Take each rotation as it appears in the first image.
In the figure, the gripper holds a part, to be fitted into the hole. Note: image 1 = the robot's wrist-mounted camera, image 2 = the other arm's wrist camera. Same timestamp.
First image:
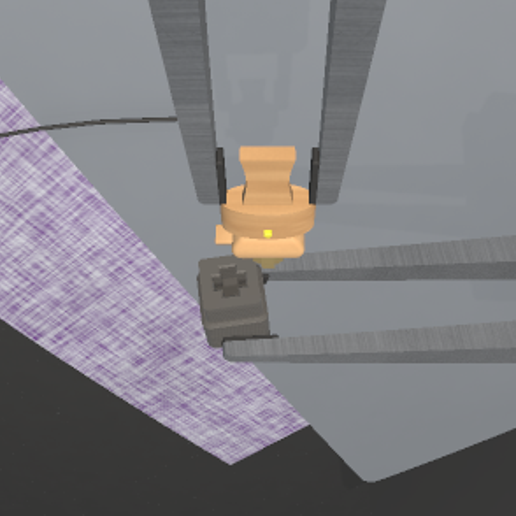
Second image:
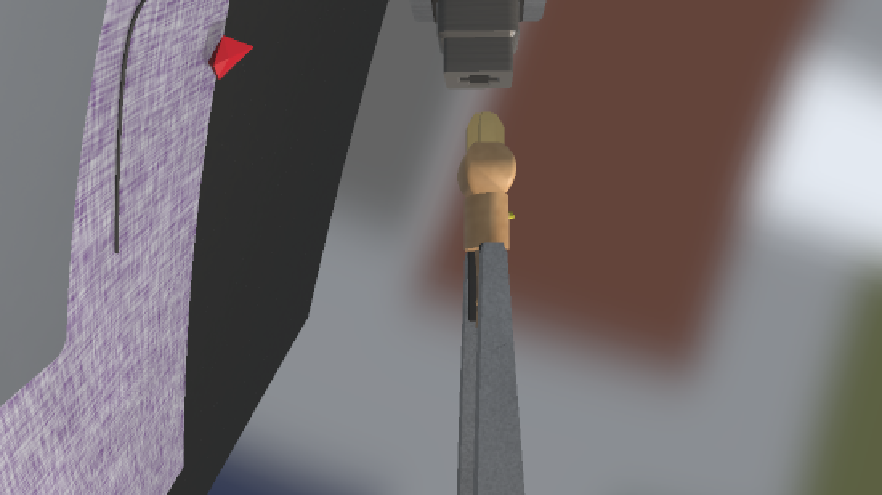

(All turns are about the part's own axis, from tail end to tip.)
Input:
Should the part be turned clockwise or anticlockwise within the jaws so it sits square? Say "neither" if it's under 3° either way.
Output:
neither
